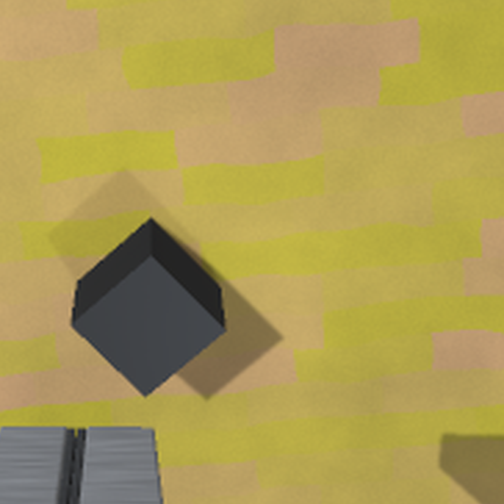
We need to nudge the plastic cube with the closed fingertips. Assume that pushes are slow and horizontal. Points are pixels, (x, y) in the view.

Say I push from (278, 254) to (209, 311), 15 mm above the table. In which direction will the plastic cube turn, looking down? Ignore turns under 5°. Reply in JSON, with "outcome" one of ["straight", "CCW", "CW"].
{"outcome": "CW"}
